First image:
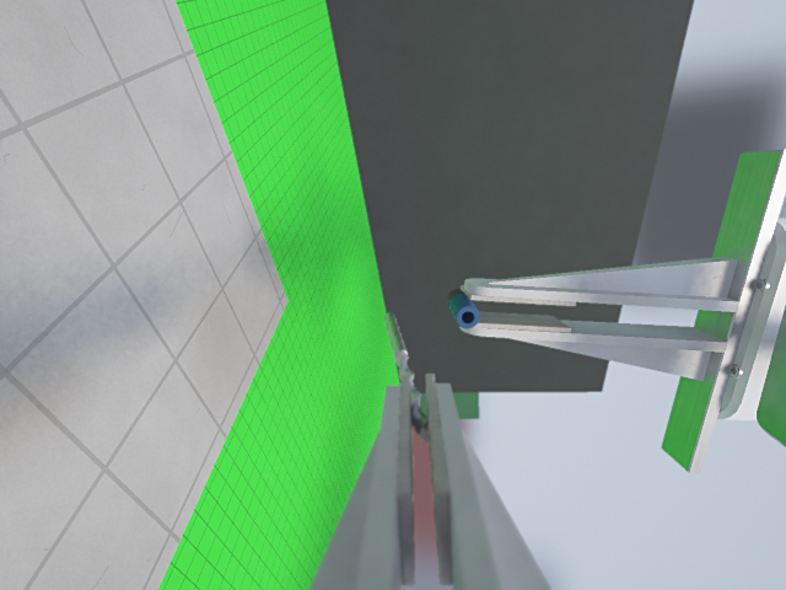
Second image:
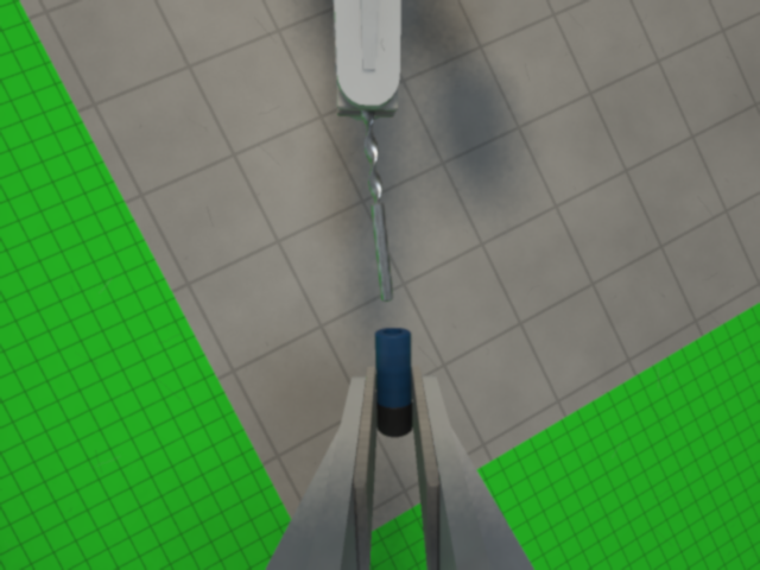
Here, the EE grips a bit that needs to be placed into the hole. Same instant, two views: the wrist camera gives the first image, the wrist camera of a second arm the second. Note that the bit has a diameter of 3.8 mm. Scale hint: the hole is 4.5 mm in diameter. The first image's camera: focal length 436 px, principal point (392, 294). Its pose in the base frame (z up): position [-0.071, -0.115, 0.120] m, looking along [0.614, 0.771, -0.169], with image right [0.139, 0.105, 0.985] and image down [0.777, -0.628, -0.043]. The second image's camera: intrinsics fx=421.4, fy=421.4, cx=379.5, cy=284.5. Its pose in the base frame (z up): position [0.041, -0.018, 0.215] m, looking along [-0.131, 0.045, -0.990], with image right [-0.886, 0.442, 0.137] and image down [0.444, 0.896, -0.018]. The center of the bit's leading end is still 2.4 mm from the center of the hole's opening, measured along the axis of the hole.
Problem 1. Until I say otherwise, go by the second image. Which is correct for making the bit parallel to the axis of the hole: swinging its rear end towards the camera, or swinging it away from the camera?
Away
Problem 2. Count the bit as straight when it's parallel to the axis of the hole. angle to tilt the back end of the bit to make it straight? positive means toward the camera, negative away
-7°
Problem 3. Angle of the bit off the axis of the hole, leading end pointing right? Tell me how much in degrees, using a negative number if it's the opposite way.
4
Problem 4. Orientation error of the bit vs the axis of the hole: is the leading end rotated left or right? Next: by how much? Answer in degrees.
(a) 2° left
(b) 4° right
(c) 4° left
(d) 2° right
b
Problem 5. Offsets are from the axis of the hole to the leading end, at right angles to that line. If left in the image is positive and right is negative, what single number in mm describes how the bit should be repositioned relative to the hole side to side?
-1 mm
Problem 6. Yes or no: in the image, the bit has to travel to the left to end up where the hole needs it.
No
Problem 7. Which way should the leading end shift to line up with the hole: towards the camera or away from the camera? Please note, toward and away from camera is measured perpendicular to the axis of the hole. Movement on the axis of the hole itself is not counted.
Towards
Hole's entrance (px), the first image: (468, 317)
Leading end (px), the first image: (389, 317)
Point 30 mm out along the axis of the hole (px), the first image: (487, 350)
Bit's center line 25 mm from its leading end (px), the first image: (399, 351)
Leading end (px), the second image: (387, 299)
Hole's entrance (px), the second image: (392, 331)
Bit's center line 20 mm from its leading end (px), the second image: (380, 231)
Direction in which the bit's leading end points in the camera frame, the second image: [0.11, 0.96, 0.26]
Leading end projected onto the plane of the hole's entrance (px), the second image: (387, 308)
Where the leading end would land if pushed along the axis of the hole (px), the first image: (389, 315)
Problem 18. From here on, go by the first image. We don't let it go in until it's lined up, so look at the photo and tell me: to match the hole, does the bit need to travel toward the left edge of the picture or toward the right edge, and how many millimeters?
Toward the right edge, 25 mm
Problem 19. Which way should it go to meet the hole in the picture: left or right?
Right
